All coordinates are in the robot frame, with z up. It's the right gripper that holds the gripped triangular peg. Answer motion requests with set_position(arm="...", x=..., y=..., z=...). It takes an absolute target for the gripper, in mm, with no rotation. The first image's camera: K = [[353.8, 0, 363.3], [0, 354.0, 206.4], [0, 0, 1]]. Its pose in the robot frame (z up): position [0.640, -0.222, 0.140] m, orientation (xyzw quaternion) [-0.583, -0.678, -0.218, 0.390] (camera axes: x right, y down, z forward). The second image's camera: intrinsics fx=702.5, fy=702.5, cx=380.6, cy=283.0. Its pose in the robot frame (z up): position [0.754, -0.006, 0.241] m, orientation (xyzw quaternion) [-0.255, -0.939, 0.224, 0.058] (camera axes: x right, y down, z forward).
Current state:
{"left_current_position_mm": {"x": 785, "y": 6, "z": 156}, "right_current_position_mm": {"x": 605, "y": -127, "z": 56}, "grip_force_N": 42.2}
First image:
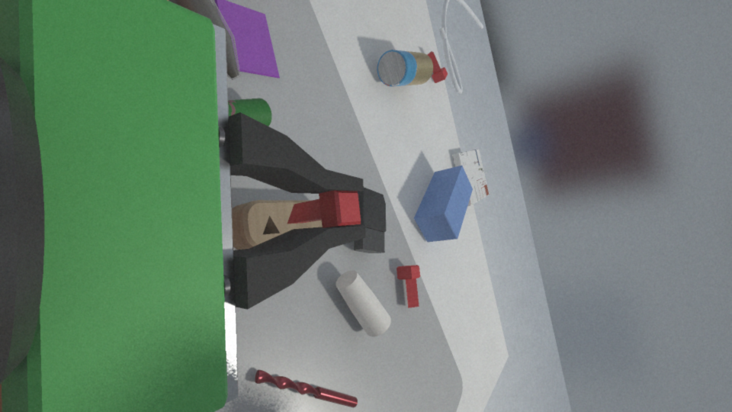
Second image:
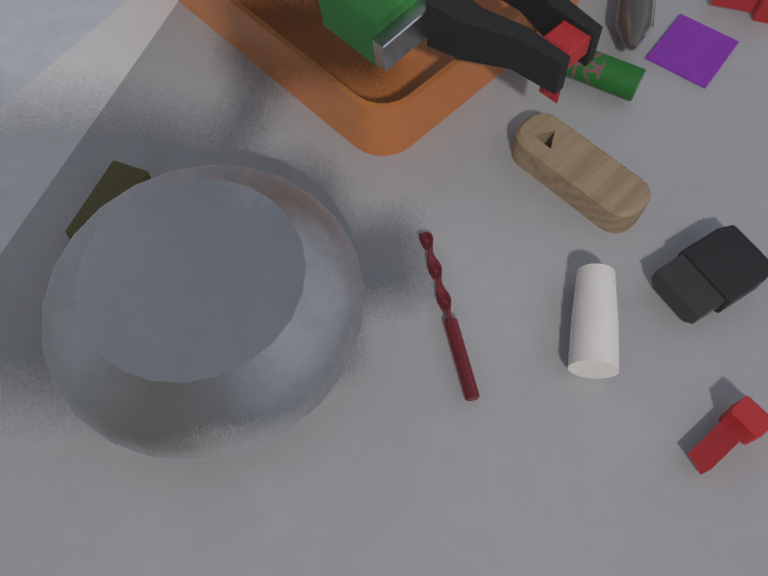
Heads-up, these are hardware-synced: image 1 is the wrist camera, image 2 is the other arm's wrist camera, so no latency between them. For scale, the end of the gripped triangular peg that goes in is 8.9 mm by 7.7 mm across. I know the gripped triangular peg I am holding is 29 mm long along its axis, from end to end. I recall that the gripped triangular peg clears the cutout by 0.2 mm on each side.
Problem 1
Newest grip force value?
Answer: 42.2 N
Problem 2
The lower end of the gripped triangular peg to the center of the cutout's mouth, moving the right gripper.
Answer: set_position(arm="right", x=606, y=-122, z=35)
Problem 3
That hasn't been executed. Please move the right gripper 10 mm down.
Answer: set_position(arm="right", x=605, y=-127, z=46)
